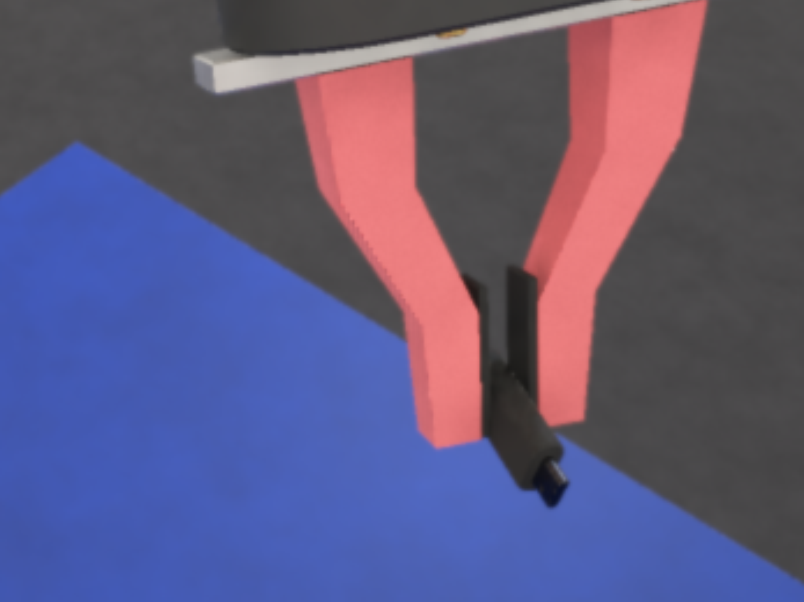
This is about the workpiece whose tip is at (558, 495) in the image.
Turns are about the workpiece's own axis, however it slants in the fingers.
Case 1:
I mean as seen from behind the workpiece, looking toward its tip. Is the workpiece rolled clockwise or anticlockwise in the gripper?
Anticlockwise

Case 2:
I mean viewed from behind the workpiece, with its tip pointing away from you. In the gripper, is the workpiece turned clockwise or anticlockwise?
Anticlockwise
